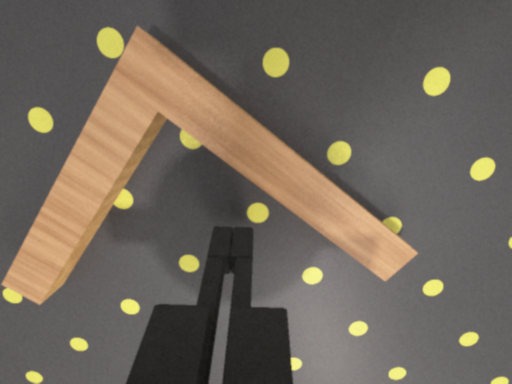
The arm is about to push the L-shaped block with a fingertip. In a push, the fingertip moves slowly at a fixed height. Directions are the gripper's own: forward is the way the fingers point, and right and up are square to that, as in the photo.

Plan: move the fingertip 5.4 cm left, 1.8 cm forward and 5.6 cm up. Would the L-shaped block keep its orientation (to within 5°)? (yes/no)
yes
